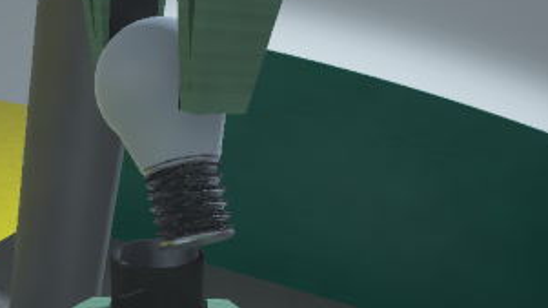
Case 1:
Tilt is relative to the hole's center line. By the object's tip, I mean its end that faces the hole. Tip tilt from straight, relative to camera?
25° toward the camera.

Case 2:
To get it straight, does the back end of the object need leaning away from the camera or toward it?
Toward the camera

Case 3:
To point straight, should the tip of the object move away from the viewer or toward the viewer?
away

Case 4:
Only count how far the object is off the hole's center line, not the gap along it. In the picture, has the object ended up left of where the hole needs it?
No

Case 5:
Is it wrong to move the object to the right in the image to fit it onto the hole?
Yes

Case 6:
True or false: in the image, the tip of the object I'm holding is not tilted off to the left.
True

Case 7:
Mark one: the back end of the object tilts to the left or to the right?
left

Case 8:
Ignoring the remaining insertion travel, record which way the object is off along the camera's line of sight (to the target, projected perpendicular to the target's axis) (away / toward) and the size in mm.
Toward, 3 mm

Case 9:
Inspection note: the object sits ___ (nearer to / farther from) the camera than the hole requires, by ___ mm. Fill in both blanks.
Nearer to, 3 mm
